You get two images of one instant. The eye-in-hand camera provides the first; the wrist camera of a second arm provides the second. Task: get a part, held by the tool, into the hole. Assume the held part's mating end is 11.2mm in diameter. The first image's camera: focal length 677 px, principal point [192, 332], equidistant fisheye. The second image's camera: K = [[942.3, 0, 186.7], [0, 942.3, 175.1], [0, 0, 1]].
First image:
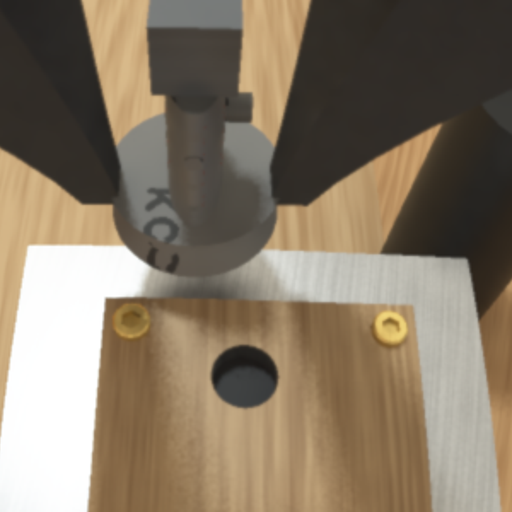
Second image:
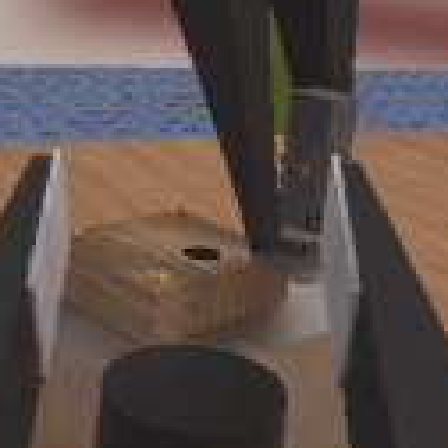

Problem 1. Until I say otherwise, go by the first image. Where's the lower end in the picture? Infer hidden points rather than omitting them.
[195, 224]
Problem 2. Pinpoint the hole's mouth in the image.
[244, 376]
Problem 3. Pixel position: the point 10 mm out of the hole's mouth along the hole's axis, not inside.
[249, 353]
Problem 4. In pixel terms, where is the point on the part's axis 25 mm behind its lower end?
[195, 138]
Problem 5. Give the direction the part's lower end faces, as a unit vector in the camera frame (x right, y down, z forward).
[0.00, 0.42, 0.91]
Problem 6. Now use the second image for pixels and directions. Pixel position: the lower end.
[299, 277]
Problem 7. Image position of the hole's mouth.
[201, 253]
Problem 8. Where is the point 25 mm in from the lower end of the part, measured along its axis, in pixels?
[311, 194]
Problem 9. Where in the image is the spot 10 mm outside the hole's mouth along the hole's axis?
[204, 222]
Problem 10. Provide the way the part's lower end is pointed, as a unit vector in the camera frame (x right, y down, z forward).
[-0.10, 0.96, 0.27]
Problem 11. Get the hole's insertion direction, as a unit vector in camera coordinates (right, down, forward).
[-0.10, 0.96, 0.26]
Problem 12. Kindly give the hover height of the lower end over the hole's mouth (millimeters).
0.9
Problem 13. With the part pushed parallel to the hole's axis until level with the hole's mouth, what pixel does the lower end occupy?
[298, 280]
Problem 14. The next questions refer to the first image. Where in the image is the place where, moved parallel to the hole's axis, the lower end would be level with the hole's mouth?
[195, 226]
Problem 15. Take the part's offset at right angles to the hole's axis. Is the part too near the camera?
No
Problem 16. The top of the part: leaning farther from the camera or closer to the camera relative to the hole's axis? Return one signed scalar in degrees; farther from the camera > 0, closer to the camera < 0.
0
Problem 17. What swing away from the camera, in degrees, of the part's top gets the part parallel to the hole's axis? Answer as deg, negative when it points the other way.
0
